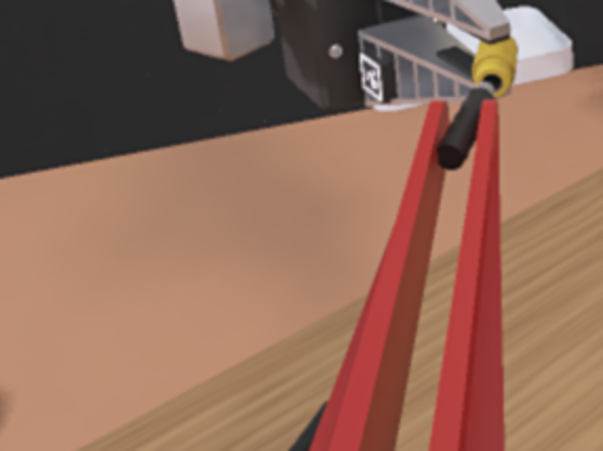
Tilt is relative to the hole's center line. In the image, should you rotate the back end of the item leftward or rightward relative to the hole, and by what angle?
Rightward, 9°
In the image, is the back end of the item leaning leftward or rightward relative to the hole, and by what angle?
Leftward, 9°
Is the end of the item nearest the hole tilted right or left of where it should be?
right
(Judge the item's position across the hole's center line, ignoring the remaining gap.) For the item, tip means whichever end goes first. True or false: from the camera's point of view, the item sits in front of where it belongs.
True
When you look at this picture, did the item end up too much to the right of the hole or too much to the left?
left
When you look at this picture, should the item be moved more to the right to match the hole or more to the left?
right
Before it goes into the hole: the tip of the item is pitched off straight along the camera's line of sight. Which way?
Toward the lens
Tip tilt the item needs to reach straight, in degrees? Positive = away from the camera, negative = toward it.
+2°
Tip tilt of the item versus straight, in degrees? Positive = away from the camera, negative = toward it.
-2°
